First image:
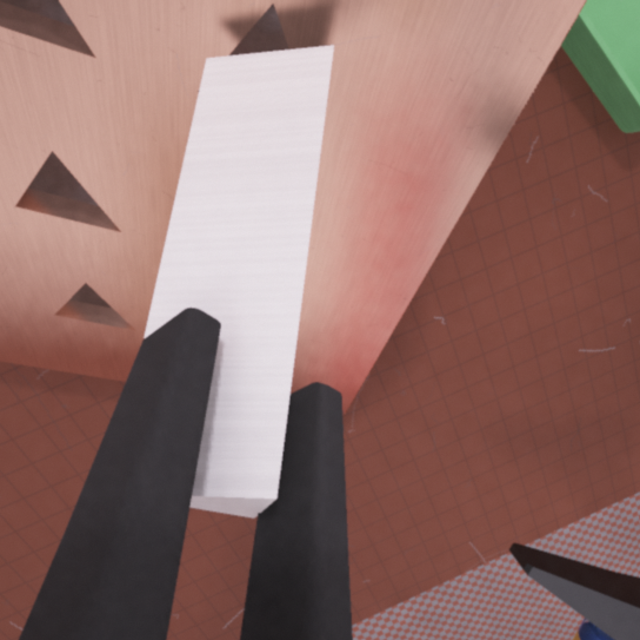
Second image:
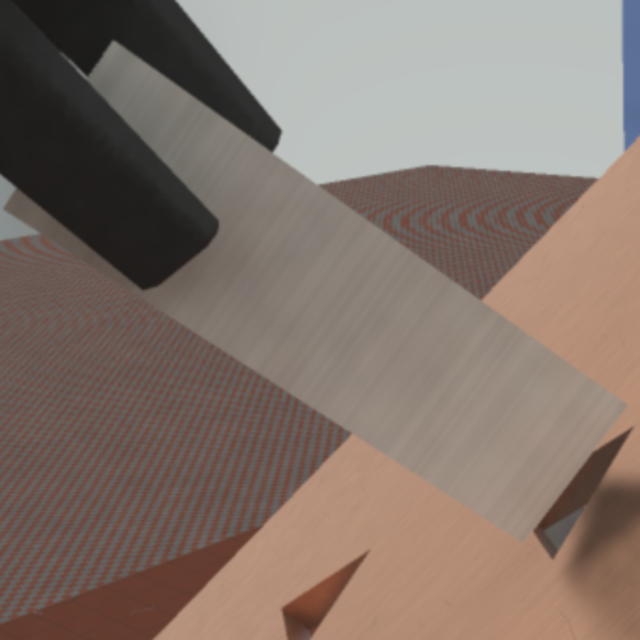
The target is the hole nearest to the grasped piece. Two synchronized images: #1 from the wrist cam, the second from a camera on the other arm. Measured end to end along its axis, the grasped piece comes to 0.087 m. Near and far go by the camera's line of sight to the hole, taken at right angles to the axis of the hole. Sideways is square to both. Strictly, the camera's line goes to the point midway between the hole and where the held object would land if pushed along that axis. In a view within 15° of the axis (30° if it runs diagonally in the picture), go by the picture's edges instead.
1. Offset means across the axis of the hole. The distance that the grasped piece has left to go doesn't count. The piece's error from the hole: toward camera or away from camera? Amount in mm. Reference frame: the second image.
Toward camera, 4.4 mm.

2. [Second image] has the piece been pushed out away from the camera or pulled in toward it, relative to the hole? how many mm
pulled in toward the camera, 4.4 mm

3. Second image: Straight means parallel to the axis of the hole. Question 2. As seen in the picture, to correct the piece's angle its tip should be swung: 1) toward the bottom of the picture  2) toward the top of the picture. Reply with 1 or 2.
1

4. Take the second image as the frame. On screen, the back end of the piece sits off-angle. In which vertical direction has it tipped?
Down

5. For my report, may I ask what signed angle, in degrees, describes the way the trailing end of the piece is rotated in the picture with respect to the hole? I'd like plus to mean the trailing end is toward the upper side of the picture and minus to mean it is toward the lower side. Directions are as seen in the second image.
-8.8°

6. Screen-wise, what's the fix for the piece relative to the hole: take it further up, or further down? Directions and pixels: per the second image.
Take it further down on the screen.

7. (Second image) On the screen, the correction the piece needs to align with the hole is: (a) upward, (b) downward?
(b) downward

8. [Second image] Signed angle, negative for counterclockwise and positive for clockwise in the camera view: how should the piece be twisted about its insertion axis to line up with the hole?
-32.0°

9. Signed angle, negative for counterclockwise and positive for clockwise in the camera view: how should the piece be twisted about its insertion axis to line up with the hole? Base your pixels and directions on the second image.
-32.0°

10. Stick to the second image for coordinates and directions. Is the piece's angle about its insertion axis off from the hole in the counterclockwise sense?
No.
